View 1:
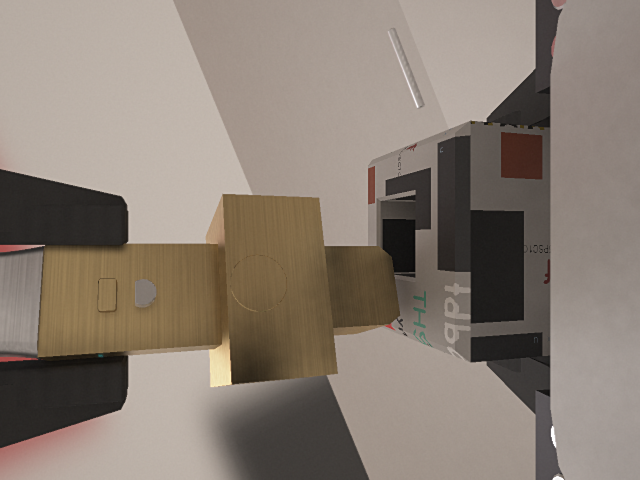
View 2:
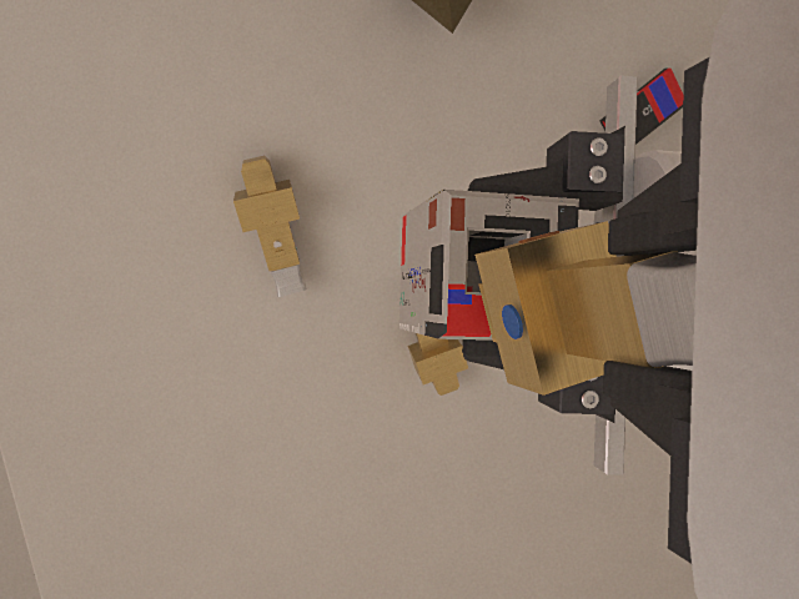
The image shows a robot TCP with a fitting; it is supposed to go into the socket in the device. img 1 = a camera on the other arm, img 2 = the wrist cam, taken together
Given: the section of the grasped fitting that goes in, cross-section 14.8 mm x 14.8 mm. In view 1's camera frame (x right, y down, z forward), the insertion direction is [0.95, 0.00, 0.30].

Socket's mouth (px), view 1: [394, 236]
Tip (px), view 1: [382, 291]
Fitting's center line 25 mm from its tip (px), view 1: [261, 295]
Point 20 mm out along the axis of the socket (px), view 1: [301, 236]
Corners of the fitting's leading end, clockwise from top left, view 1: [366, 270], [391, 257], [400, 315], [373, 323]
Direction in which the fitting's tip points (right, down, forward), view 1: [0.94, 0.00, 0.35]
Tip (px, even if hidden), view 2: [506, 305]
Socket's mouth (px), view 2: [497, 262]
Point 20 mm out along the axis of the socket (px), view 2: [529, 257]
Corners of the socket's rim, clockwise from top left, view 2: [469, 229], [527, 233], [525, 294], [467, 291]
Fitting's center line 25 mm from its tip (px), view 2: [555, 306]
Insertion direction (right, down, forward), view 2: [-0.19, -0.01, 0.98]
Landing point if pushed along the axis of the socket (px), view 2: [501, 304]
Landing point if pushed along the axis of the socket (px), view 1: [397, 291]
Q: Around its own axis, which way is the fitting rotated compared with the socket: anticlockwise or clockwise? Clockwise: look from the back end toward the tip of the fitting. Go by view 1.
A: Anticlockwise
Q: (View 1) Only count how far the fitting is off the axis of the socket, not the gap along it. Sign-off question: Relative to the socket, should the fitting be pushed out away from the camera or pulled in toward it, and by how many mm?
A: Out away from the camera, 1 mm
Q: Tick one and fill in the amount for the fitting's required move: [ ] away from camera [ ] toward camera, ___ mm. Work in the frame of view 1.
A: Away from camera, 1 mm
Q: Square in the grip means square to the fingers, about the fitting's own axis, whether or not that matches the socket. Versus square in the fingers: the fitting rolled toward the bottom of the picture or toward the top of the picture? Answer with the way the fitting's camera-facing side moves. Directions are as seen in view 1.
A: Up
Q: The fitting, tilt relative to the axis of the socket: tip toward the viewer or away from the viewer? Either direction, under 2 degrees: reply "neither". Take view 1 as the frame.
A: Away
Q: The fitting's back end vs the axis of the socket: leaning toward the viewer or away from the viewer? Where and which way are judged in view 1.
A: Toward
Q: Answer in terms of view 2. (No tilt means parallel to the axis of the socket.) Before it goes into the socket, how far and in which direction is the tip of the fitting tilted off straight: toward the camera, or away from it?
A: 3° toward the camera
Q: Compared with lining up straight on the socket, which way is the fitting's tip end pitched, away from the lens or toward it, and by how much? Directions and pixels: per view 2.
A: Toward the lens, 3°
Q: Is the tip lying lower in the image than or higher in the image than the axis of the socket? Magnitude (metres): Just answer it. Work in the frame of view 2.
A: 0.011 m lower
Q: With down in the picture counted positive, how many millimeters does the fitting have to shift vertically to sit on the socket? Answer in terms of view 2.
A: -11 mm
